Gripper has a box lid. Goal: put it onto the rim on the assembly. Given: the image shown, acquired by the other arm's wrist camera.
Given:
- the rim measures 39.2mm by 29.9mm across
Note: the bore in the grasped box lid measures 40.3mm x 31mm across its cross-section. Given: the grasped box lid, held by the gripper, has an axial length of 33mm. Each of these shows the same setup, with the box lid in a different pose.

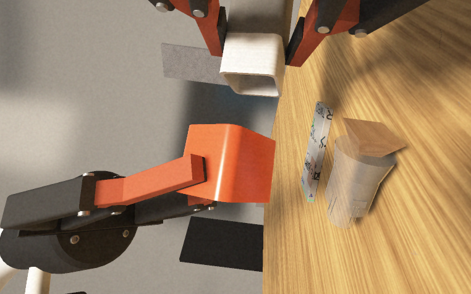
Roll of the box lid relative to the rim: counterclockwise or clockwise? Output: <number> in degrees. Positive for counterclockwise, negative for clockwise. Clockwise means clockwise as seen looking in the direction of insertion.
+22

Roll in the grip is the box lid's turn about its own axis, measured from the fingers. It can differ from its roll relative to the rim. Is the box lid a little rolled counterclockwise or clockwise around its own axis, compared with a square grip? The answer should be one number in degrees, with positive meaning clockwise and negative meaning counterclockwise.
-3

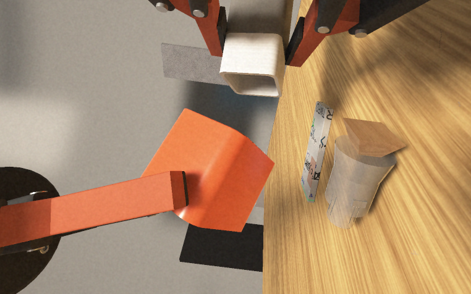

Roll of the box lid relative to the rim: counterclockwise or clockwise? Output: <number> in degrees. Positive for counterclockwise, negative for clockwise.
+15

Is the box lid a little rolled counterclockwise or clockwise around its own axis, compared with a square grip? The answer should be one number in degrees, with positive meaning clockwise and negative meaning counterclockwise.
-15

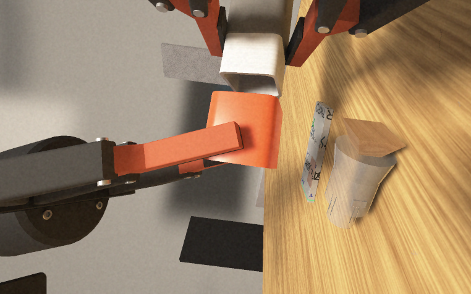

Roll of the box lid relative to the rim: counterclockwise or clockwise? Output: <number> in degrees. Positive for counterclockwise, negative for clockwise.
0

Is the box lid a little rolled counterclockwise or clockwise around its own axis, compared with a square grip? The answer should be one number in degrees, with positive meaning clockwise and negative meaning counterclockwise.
0

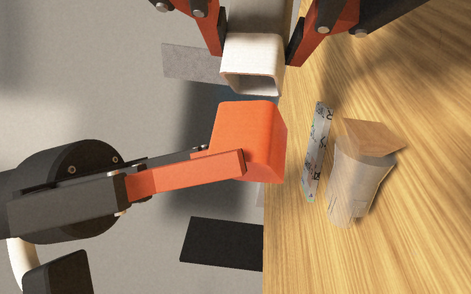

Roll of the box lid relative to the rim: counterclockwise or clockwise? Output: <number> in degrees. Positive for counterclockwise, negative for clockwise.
+9

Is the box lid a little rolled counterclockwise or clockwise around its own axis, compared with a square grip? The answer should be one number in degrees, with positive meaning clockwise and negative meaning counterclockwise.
-8

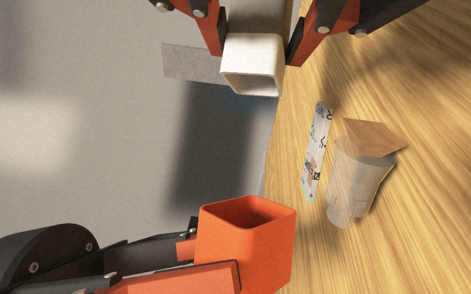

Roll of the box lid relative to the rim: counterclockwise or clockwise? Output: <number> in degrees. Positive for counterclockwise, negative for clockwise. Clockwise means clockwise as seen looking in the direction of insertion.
+29

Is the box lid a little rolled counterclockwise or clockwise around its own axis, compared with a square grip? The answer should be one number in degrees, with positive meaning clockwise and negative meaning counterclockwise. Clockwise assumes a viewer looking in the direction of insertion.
-29

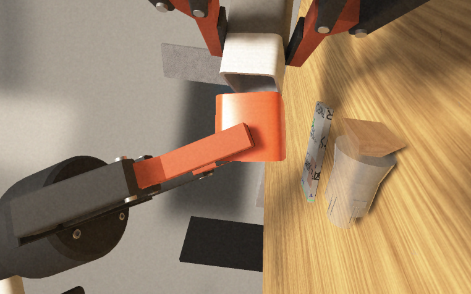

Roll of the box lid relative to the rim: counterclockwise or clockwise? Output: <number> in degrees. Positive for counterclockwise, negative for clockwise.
0

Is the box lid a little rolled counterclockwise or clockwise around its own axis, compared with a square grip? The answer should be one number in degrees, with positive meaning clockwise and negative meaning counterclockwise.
0

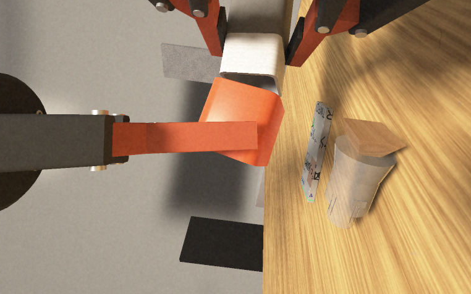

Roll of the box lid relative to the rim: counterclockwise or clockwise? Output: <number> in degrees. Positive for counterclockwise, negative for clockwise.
0

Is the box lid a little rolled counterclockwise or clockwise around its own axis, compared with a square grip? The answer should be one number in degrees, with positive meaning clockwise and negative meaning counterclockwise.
-22
